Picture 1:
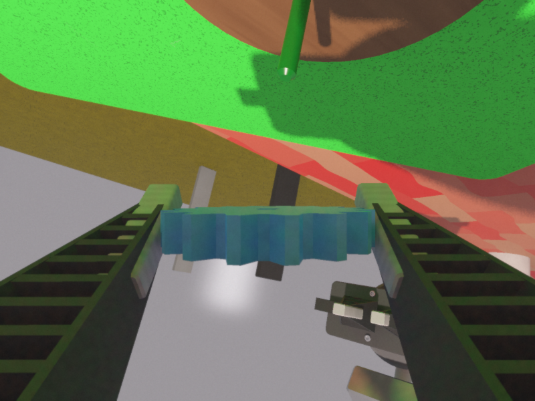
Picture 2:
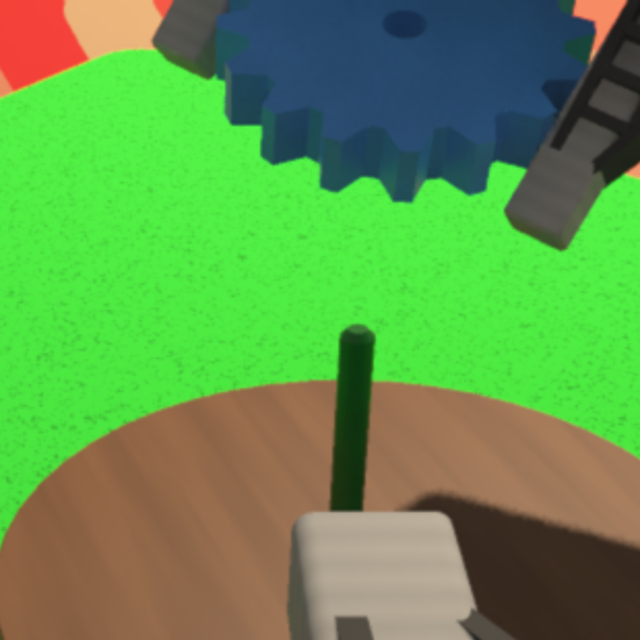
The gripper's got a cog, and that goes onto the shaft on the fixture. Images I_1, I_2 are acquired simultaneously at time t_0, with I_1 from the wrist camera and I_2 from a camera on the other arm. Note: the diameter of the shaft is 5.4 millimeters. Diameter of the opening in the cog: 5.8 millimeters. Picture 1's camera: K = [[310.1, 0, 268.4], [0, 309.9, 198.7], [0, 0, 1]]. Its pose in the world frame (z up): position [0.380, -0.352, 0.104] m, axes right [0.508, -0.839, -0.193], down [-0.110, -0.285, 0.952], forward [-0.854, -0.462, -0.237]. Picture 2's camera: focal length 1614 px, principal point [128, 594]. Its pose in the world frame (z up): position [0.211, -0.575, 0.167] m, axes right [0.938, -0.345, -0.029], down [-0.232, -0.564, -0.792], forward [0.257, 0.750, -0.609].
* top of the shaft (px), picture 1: [285, 78]
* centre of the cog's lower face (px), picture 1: [267, 209]
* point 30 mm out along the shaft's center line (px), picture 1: [264, 180]
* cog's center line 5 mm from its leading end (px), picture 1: [267, 229]
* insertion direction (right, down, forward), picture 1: [0.19, -0.95, 0.24]
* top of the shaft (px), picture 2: [357, 328]
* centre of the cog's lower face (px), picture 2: [398, 76]
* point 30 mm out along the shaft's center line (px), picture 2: [370, 132]
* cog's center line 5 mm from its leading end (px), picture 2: [402, 44]
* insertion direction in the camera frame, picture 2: [0.03, 0.79, 0.61]
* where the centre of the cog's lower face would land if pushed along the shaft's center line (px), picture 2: [379, 327]
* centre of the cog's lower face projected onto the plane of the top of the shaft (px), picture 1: [294, 74]

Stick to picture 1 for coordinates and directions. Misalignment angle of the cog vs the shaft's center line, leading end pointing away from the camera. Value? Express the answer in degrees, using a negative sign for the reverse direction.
-14

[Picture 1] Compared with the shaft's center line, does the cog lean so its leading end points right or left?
left

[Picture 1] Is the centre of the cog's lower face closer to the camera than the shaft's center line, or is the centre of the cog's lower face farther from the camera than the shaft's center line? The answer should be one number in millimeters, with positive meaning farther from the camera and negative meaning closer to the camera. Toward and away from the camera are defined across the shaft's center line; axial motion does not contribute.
-2.3
